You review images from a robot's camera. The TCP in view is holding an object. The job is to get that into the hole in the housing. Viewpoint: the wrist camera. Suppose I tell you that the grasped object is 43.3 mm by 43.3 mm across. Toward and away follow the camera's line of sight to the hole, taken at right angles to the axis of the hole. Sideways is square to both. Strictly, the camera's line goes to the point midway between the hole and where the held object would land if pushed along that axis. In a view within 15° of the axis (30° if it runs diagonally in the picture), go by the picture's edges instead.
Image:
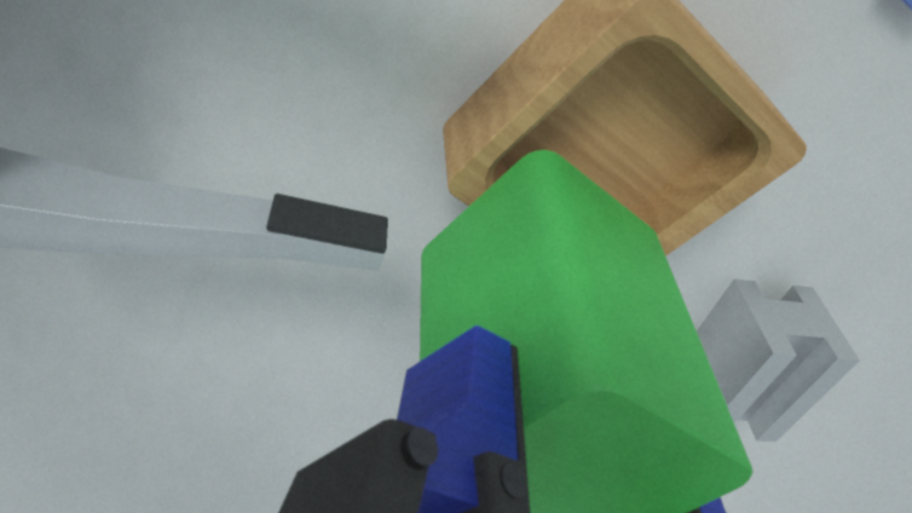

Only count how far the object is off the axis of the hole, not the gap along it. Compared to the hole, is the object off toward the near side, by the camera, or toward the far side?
Toward the far side, 11.6 mm.
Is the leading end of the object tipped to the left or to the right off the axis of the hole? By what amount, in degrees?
Right, 1°
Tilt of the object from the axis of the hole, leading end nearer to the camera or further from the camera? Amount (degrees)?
Further, 3°
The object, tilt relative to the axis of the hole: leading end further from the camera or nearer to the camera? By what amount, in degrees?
Further, 3°
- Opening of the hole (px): (628, 170)
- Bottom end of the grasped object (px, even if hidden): (538, 248)
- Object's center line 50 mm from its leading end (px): (574, 434)
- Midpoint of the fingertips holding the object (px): (566, 409)
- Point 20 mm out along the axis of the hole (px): (654, 230)
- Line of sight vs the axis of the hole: 41°
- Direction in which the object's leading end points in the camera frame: [-0.04, -0.65, 0.76]
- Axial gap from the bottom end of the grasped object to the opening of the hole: 3.3 mm
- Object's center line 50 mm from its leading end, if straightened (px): (583, 438)
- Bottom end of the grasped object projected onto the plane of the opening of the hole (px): (536, 238)
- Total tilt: 3°
